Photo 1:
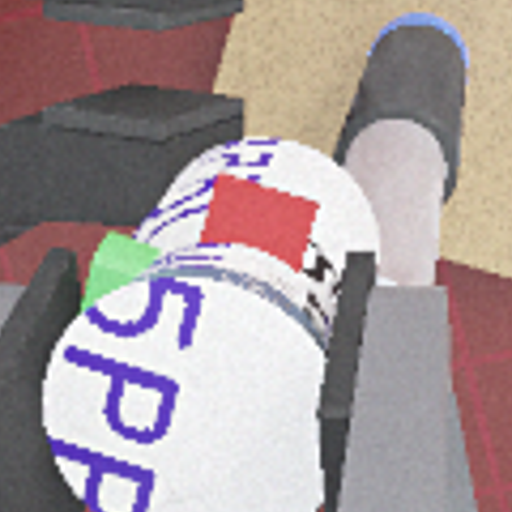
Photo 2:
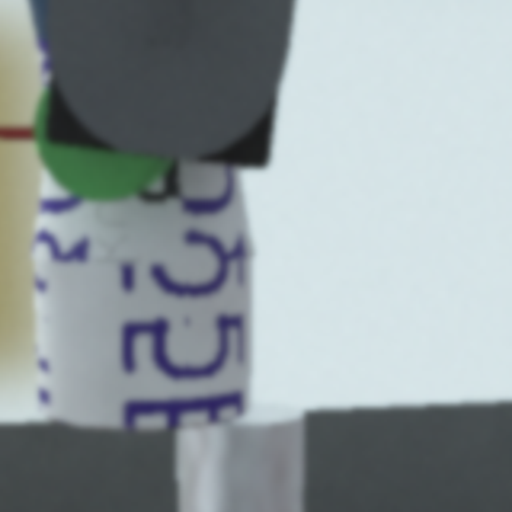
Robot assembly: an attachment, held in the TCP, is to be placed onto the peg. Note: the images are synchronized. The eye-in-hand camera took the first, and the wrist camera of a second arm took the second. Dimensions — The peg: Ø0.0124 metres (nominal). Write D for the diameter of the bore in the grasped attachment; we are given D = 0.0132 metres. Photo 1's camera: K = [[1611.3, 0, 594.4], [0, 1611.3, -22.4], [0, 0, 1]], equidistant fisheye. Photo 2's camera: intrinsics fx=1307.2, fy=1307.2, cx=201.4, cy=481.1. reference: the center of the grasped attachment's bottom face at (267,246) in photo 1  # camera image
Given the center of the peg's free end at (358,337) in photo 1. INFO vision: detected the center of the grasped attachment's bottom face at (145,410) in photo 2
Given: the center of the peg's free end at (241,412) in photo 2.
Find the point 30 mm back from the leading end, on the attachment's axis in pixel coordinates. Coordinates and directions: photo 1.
(211,378)
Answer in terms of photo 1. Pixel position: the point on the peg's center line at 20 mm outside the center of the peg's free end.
(338,430)
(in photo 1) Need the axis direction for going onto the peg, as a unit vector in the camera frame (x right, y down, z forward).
[-0.06, -0.15, 0.99]
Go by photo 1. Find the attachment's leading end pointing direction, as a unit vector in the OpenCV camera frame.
[-0.06, -0.15, 0.99]
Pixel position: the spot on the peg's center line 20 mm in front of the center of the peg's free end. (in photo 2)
(241,203)
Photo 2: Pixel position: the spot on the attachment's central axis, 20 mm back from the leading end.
(143,187)
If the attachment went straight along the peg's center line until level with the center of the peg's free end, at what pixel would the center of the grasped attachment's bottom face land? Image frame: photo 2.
(146,427)
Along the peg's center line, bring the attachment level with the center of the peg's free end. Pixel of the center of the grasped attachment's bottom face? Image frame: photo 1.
(270,240)
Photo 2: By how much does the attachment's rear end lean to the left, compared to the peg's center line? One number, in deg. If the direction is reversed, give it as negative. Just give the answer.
0.0
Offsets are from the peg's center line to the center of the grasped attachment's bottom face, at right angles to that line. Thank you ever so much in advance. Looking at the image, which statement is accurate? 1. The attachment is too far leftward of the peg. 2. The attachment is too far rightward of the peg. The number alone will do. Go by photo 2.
1
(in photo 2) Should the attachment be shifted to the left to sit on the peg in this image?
No
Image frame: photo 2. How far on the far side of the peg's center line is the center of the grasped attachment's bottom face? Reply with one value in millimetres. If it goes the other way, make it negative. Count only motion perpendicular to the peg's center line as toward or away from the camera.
-7.5
